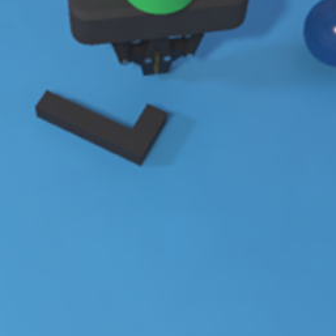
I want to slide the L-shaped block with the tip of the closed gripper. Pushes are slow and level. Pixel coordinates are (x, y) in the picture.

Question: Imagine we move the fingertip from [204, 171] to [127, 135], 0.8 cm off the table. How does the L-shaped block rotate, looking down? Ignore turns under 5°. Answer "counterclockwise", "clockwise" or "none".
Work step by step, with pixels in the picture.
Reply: In the picture, it goes mostly left.
The center of mass is at [105, 127].
The push's line passes through the center of mass.
Pushing left, through the center of mass, slides it with almost no turn.
Answer: none
